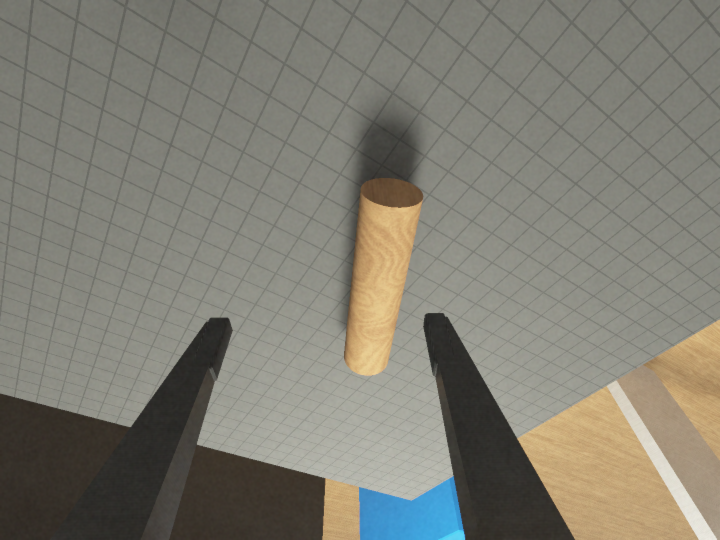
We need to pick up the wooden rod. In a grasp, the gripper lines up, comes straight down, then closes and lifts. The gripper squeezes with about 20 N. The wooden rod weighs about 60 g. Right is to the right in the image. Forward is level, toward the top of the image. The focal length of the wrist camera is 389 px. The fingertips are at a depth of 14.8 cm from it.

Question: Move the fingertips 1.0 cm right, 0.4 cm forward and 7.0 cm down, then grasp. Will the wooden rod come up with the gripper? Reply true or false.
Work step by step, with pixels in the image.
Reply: Open fingertips: (282, 217) and (424, 215)
Their height above the table: 1.8 cm
Way in: clear.
The fingers overlap it by 1.3 cm from their tips.
Width at the pads: 3.0 cm
Once gripped, the pads press on it about 10° from head-on.
Weight: about 60 g
Center of mass: (376, 288), 5.1 cm horizontally from the middle of where it's gripped
The pads can hold that.
Answer: true

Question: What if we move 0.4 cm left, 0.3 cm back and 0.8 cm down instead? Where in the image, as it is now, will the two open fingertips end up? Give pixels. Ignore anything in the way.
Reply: (228, 315) and (410, 311)

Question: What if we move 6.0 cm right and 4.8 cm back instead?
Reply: (384, 395) and (543, 392)

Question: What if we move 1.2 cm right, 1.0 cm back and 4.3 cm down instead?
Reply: (281, 273) and (432, 270)

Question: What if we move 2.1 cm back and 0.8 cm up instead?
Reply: (237, 374) and (421, 371)
